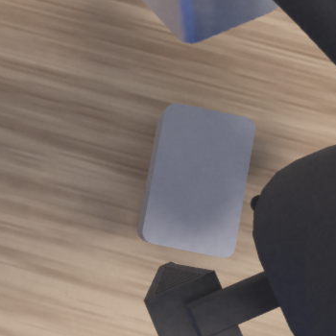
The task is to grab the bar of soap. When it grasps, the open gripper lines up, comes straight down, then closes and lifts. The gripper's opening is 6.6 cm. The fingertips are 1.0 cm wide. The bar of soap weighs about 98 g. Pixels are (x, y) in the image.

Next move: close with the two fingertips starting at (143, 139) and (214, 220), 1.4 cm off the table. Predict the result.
A finger hits the bar of soap on the way in.
